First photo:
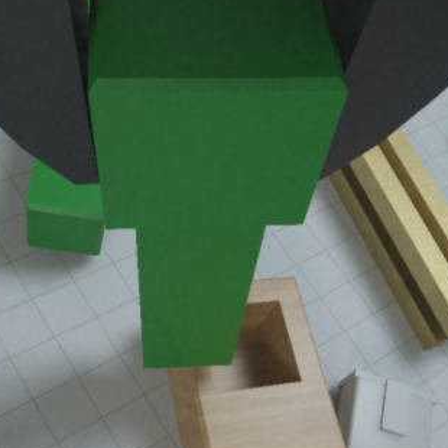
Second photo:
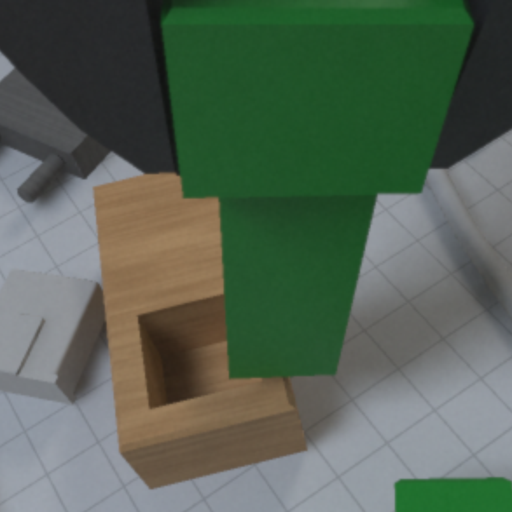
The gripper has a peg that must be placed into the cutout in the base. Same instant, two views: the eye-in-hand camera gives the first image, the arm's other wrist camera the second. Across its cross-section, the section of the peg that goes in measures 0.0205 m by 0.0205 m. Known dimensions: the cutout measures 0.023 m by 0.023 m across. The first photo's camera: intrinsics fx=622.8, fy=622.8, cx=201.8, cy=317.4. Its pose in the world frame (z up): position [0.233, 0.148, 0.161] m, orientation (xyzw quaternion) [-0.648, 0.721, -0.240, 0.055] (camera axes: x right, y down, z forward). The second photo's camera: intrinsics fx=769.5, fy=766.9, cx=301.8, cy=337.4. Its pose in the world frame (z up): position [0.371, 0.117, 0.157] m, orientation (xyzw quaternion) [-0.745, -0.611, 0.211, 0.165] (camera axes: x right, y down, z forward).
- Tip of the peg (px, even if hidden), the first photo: (184, 330)
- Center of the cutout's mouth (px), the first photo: (249, 344)
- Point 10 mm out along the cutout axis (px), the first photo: (261, 328)
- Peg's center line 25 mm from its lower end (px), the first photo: (189, 275)
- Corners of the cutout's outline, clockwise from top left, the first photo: (196, 307), (279, 300), (302, 381), (215, 393)
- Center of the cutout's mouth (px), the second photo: (197, 347)
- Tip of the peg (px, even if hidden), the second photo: (279, 332)
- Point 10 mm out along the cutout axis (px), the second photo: (185, 321)
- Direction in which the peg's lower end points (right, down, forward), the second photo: [-0.06, 0.47, 0.88]
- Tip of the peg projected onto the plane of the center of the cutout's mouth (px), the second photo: (282, 343)
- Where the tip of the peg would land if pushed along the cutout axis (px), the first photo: (181, 336)
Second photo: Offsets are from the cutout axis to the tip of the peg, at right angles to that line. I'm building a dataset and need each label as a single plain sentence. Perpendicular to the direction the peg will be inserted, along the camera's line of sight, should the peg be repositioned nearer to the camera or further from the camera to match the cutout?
It should be repositioned further from the camera.
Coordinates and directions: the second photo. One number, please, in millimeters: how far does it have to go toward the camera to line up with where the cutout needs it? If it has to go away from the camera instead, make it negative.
-6.2 mm
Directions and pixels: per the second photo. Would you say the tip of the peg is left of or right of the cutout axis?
Right
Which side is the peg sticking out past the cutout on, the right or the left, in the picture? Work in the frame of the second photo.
right
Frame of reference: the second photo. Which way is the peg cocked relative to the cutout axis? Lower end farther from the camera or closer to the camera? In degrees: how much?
6° farther
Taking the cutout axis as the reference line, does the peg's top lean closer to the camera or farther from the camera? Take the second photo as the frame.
Closer
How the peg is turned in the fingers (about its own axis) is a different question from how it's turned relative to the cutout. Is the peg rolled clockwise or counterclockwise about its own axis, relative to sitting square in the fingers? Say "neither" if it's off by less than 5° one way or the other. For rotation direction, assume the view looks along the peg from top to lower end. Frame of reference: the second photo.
neither
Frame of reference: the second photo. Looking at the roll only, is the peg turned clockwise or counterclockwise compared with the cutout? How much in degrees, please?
8° clockwise
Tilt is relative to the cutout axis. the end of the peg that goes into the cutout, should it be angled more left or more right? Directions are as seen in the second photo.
right
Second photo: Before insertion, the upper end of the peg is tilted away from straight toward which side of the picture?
Right
